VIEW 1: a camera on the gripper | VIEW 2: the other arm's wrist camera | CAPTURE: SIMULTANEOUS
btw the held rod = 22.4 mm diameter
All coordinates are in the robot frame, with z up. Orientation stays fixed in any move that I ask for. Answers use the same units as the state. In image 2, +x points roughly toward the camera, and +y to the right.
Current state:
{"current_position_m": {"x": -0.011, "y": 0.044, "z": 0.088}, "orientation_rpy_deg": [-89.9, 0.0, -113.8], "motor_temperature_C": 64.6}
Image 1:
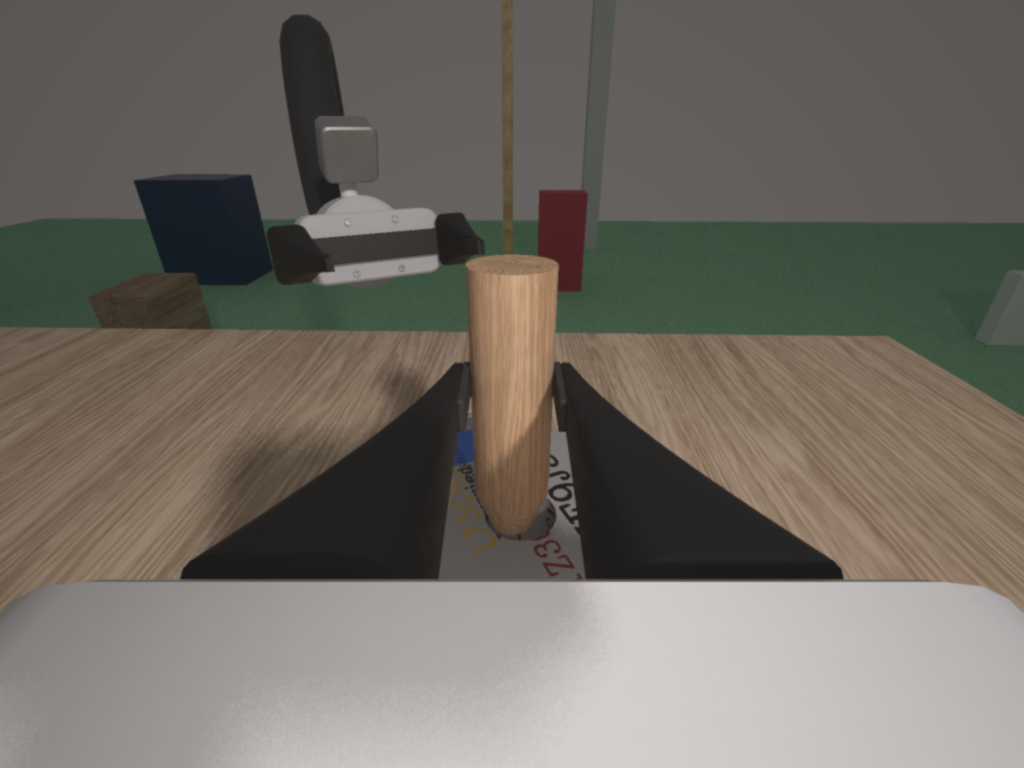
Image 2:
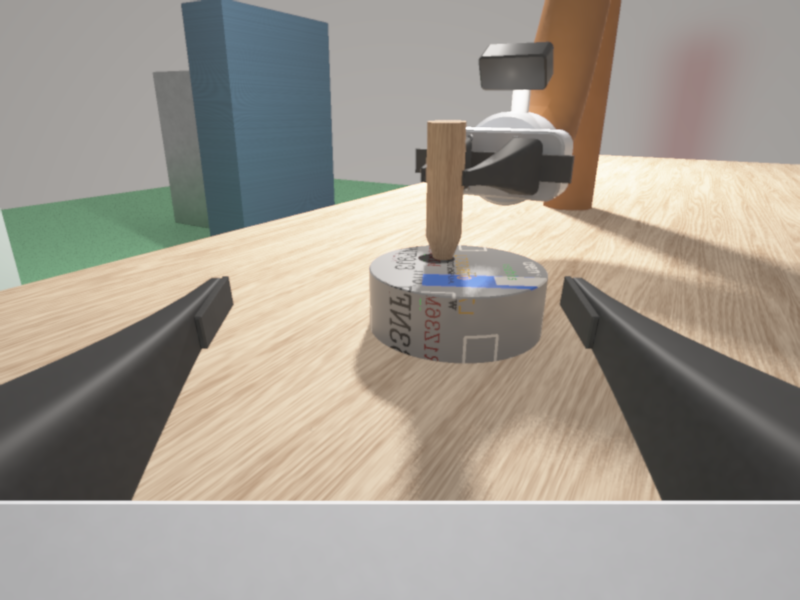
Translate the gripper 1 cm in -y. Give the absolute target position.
{"x": -0.011, "y": 0.034, "z": 0.088}
